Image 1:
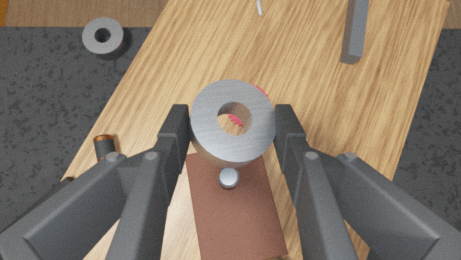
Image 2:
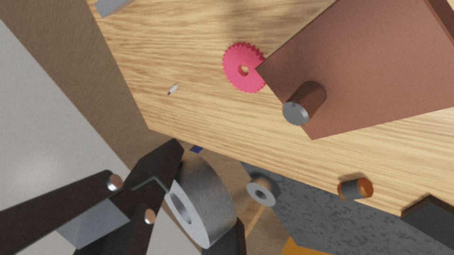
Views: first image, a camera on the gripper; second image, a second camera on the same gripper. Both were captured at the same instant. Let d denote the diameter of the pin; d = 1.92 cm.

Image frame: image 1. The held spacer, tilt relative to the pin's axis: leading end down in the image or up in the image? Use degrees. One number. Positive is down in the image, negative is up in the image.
1
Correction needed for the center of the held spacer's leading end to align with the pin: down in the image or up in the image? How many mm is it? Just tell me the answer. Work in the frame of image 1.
19.9 mm down
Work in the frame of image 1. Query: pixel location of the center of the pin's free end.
(228, 176)
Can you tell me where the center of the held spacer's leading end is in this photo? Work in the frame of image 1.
(228, 128)
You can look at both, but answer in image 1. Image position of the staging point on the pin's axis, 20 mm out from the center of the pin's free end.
(228, 172)
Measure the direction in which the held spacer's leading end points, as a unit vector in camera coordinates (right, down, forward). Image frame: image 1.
[-0.23, 0.33, 0.92]
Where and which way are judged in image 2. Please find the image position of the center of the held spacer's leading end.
(207, 188)
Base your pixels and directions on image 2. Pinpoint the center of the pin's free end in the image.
(293, 116)
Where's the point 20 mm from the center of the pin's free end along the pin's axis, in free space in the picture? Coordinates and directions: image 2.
(276, 136)
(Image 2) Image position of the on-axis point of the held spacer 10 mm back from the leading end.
(192, 198)
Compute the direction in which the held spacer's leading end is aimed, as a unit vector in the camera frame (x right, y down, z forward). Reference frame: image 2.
[0.74, -0.43, 0.52]
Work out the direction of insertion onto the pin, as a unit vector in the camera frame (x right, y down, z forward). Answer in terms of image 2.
[0.63, -0.61, 0.47]
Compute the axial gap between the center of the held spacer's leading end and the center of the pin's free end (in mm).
66.7
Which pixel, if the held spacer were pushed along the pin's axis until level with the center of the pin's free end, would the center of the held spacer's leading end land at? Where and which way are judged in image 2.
(271, 118)
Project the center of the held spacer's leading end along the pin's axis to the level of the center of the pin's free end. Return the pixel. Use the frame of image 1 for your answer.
(228, 153)
